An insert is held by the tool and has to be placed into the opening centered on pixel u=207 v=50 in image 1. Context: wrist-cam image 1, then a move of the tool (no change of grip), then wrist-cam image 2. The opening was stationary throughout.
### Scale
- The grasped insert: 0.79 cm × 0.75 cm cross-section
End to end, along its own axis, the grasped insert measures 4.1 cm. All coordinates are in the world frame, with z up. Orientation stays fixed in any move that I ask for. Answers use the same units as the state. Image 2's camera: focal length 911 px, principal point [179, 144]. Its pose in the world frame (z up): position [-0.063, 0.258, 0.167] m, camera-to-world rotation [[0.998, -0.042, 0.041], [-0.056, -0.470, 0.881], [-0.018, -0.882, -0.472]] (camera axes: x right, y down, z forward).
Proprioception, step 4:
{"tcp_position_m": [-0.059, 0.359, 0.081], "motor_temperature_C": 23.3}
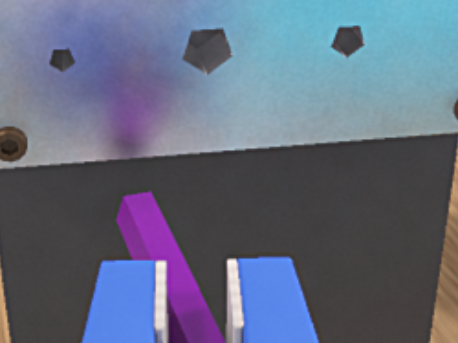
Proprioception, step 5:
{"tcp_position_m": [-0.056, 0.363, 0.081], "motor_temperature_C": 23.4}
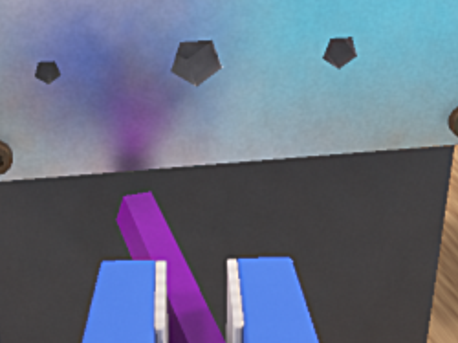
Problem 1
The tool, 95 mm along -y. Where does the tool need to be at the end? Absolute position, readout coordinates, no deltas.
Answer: [-0.056, 0.268, 0.081]
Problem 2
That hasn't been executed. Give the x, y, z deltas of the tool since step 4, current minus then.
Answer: [0.003, 0.004, 0.000]
